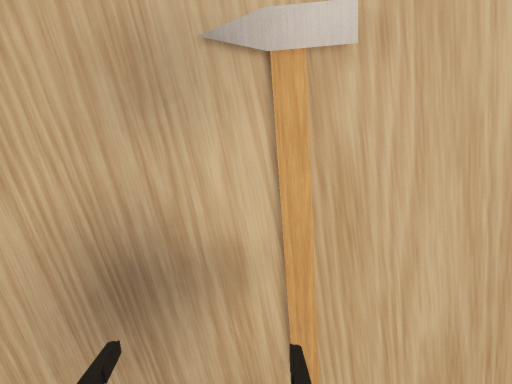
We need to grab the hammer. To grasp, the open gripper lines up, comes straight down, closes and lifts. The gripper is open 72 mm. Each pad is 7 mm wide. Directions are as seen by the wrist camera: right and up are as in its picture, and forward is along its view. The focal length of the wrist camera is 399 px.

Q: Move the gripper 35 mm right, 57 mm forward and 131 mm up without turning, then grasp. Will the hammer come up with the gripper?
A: Yes

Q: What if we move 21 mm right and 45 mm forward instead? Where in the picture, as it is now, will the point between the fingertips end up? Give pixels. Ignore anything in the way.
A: (254, 315)

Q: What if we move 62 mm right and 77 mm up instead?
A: (351, 166)

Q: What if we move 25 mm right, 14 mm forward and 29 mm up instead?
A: (262, 273)

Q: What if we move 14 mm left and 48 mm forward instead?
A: (190, 313)

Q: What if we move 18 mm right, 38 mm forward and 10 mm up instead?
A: (249, 299)

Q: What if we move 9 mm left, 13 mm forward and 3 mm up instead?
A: (188, 329)

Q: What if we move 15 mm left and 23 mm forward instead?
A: (180, 329)
